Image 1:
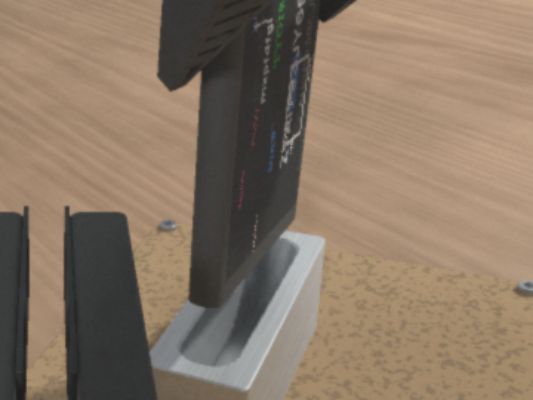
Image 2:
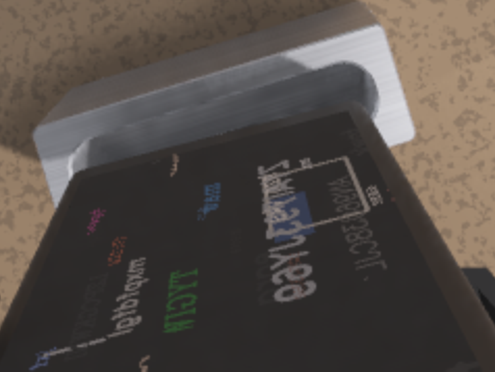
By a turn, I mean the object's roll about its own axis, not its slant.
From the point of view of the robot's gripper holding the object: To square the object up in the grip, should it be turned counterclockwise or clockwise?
clockwise
